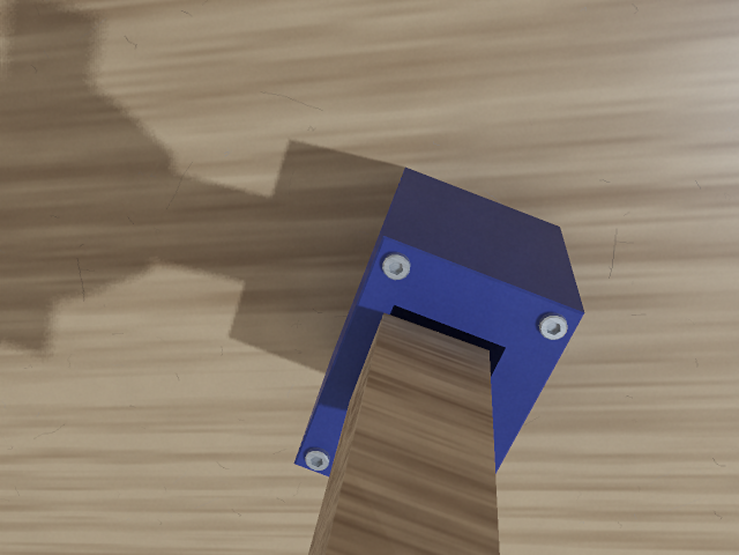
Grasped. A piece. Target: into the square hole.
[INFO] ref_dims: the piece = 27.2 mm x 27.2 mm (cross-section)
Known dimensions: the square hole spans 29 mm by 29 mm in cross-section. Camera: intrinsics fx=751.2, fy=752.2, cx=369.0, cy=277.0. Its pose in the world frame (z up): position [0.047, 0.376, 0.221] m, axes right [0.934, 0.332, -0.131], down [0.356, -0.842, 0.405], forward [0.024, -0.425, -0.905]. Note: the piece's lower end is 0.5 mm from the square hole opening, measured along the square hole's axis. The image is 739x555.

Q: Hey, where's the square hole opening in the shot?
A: (428, 373)

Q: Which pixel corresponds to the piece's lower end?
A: (417, 376)

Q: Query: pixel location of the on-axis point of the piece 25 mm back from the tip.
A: (410, 434)

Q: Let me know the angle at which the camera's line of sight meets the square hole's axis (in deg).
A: 31.4

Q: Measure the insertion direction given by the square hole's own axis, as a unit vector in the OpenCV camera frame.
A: [0.13, -0.40, 0.91]

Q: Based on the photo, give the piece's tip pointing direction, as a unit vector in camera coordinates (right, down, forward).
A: [0.12, -0.39, 0.91]

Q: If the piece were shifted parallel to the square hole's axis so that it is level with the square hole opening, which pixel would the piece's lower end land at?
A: (417, 375)

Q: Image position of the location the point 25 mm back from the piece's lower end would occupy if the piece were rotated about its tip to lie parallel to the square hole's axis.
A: (409, 436)

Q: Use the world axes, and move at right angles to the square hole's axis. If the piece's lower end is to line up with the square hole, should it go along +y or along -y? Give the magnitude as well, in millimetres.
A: 1.7 mm +y

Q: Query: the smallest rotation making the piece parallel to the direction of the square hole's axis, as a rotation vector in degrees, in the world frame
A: [1, 0, 0]

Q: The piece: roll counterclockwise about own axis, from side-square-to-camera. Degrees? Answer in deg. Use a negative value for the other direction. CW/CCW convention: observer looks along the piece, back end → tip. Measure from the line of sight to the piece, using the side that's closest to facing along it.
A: -13.8

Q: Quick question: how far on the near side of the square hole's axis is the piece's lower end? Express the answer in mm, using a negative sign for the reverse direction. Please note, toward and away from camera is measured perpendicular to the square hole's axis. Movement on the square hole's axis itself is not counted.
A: -1.0

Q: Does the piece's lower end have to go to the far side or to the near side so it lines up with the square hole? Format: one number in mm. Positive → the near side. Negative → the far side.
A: +1.0

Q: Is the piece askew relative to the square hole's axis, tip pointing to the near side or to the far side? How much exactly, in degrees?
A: 1.2° to the far side

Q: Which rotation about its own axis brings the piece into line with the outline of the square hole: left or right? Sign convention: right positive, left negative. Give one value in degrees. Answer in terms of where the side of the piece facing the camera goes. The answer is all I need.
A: +1.2

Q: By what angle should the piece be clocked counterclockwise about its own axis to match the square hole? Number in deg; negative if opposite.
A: -1.2

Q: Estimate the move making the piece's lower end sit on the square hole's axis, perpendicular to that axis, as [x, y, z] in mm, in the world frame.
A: [2.1, 1.7, 0.0]
